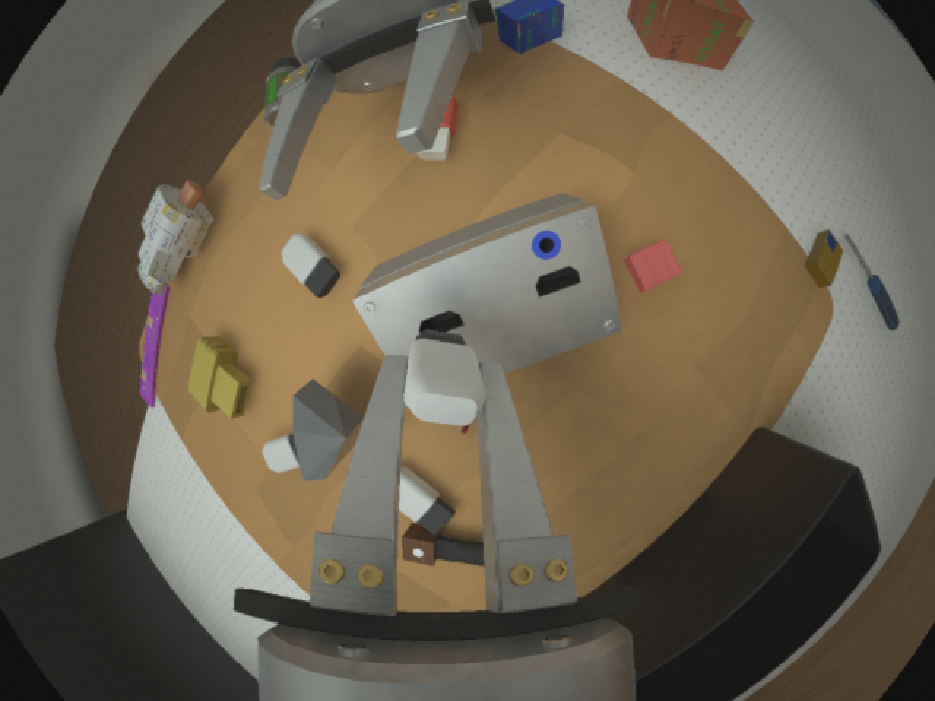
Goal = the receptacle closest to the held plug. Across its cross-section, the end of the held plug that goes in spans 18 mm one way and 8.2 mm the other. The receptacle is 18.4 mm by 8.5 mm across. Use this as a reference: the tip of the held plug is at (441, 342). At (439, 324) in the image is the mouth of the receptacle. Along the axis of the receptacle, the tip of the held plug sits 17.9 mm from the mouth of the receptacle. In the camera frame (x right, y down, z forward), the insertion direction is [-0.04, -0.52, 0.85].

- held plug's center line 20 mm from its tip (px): (442, 369)
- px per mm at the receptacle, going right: 2.5
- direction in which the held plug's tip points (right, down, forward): [-0.11, -0.43, 0.89]
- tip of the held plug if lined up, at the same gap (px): (437, 347)
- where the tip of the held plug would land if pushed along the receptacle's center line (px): (442, 320)
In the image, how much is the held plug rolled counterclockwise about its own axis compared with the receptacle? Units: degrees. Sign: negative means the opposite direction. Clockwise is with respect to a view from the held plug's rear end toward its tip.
-35
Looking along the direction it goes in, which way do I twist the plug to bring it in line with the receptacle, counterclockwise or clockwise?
Twist it 35° counterclockwise.
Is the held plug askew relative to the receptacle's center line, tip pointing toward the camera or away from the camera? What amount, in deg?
6 degrees away
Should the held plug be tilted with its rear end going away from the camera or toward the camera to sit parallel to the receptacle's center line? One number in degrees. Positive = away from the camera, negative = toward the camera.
+6
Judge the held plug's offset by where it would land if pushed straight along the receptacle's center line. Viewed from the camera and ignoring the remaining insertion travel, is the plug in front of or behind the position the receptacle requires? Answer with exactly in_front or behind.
in_front
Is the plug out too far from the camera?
No
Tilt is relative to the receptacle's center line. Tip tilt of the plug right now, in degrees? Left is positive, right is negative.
+3°
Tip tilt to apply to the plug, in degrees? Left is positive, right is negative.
-3°
